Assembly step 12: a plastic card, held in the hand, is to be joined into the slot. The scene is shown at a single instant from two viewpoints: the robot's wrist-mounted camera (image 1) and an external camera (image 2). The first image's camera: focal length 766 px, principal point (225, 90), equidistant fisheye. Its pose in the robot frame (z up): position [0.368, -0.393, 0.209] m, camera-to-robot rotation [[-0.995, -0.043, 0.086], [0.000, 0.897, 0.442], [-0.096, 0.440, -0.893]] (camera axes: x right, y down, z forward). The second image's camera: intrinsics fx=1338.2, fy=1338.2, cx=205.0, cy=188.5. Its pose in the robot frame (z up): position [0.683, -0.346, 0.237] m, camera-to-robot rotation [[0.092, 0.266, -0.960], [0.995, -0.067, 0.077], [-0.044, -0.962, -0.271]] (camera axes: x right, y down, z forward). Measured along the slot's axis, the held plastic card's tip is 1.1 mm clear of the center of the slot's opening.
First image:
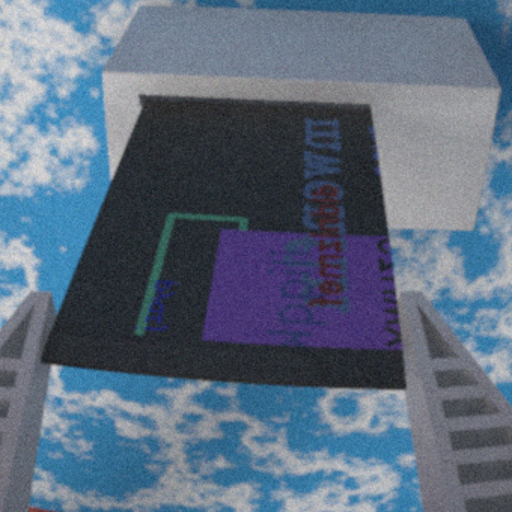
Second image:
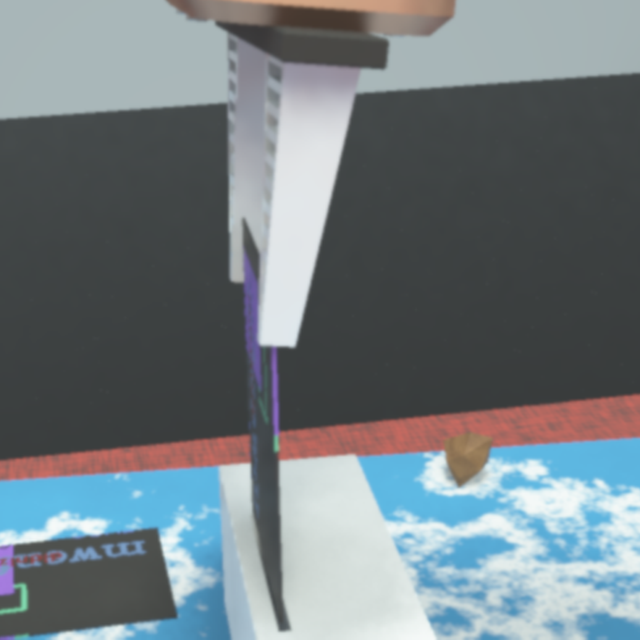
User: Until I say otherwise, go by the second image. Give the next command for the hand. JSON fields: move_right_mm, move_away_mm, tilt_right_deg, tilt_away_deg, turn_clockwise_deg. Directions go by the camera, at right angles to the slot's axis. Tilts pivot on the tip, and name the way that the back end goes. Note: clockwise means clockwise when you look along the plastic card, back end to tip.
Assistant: {"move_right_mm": 0.5, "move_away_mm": -0.6, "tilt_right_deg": 0, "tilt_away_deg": 0, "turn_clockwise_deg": 0}
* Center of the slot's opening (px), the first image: (255, 105)
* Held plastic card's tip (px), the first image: (257, 105)
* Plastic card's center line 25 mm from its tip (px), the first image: (250, 161)
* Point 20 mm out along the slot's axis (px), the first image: (249, 147)
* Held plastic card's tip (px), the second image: (266, 563)
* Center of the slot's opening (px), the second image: (269, 568)
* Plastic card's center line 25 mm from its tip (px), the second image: (264, 476)
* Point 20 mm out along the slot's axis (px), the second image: (266, 499)
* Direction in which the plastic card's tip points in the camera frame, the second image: [0.04, 0.96, 0.27]
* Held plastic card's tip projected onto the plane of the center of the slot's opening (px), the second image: (266, 567)
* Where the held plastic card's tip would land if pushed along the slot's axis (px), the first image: (257, 103)
